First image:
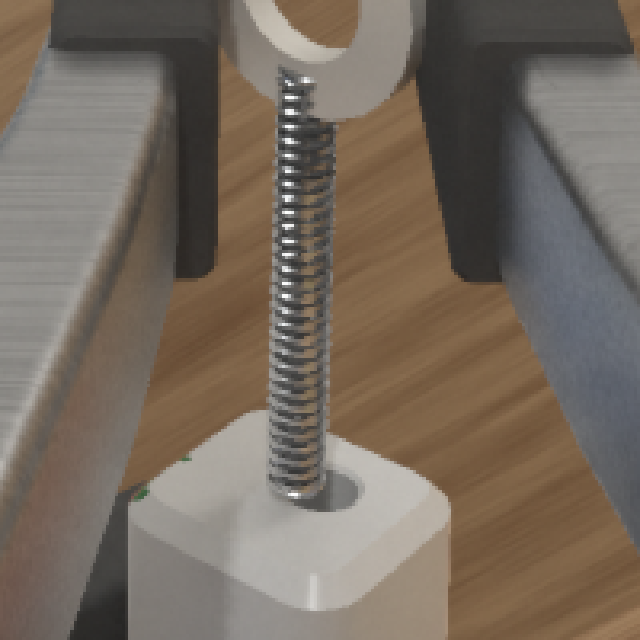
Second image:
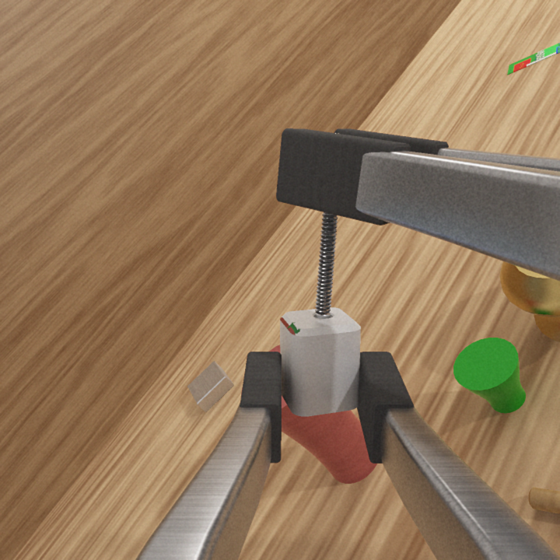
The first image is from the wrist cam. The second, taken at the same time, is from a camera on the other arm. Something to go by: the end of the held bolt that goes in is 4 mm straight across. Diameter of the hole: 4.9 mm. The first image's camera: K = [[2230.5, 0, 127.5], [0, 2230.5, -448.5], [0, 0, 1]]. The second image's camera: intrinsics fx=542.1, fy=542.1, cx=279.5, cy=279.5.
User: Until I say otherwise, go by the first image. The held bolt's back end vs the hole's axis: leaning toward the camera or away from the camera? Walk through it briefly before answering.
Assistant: If it were straight, the held bolt would be seen about 57° from end-on
It's seen about 53° from end-on
Its back end leans 57 - 53 = 4° toward the camera, so its leading end points away from the camera
Answer: Toward
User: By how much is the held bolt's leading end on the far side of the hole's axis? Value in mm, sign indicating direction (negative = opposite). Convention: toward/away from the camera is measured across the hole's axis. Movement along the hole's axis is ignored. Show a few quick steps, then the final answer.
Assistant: The first image: leading end at (295, 481), hole at (321, 486)
The second image: leading end at (322, 314), hole at (323, 315)
Let g be the gap along the axis, d the offset away from the first image's camera, and s the offset to the right in the first image
s ≈ -1.7 mm
In the first image it looks 0.2 mm out along the axis: 0.84 g + 0.55 d = 0.2
In the second image it looks -0.2 mm across the axis (right is positive): -0.81 d + 0.58 s = -0.2
Solving: g = 0.9 mm, d = -1.0 mm
Answer: -1.0
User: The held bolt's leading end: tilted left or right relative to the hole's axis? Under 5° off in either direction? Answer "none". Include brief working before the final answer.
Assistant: Leading end at (295, 481)
30 mm back along its center line: (307, 65)
If it were straight, that would be at (303, 50)
The difference has a component of 5.2 px right
At about 16.06 px/mm, that's 5.2 / 16.06 = 0.3 mm
Its back end leans asin(0.3 / 30) = 1° that way, so its leading end points left
Answer: none
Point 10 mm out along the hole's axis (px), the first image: (324, 346)
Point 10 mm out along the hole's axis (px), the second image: (323, 276)
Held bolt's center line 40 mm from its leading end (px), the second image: (335, 149)
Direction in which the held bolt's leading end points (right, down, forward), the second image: [-0.05, 0.95, 0.29]
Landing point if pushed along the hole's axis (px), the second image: (322, 317)
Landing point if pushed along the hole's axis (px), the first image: (295, 493)
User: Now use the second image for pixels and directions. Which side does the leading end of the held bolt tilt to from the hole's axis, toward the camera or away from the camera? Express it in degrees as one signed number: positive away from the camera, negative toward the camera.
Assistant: +2
